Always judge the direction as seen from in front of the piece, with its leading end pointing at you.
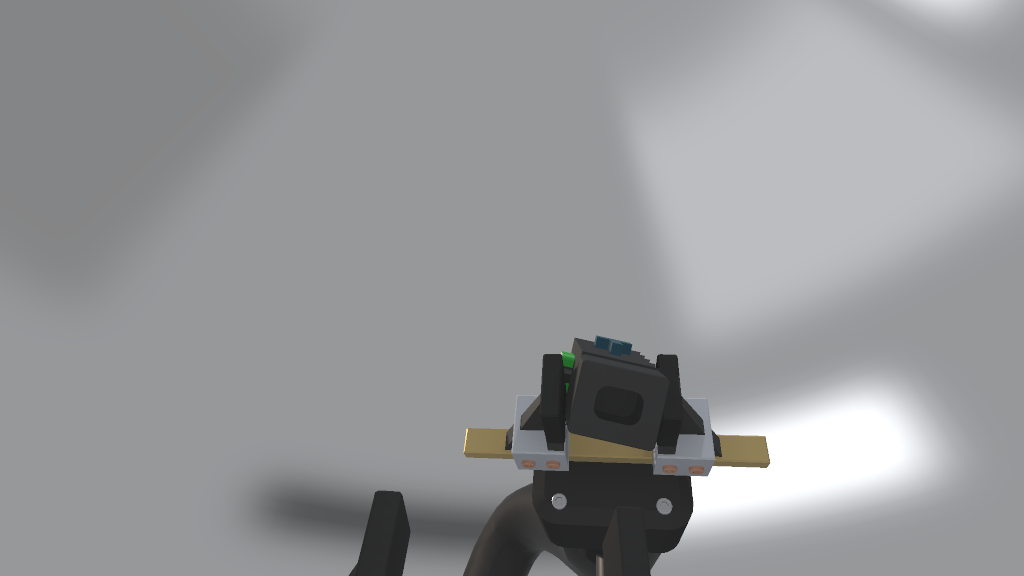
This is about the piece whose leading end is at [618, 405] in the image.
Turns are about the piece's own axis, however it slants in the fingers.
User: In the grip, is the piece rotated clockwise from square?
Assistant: Yes
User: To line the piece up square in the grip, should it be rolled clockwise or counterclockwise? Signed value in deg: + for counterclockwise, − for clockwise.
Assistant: 14
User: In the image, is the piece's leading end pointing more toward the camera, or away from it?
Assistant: Toward
